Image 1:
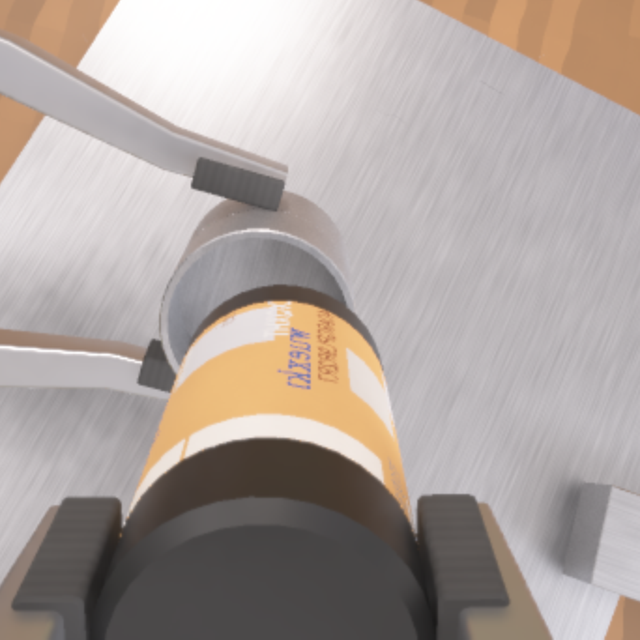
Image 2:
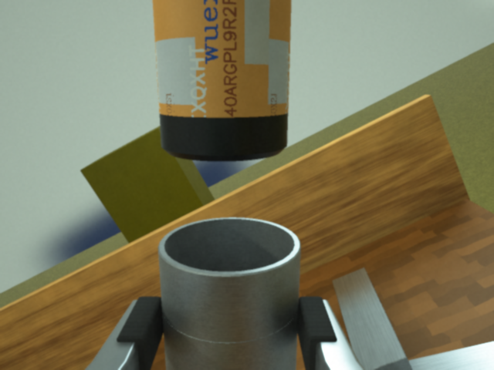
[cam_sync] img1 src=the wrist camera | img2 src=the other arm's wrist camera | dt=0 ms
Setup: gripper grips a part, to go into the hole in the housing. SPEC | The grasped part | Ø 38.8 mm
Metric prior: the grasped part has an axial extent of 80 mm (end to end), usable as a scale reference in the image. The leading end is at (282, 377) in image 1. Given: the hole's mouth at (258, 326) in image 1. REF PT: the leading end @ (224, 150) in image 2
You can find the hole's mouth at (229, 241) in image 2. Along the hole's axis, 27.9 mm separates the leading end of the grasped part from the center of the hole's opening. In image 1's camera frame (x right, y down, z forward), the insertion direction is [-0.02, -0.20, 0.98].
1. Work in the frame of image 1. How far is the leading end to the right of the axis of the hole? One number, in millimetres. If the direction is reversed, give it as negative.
6.2

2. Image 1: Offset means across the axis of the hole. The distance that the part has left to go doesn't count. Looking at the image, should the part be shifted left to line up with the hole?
Yes

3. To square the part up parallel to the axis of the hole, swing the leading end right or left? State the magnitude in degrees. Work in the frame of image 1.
left, 0.1 degrees
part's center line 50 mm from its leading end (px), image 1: (272, 519)
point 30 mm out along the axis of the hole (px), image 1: (250, 380)
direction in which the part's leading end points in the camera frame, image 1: [-0.01, -0.20, 0.98]
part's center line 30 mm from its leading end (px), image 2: (223, 49)
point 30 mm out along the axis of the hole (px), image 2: (228, 147)
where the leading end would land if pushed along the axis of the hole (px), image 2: (226, 233)
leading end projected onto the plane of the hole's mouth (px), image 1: (286, 327)
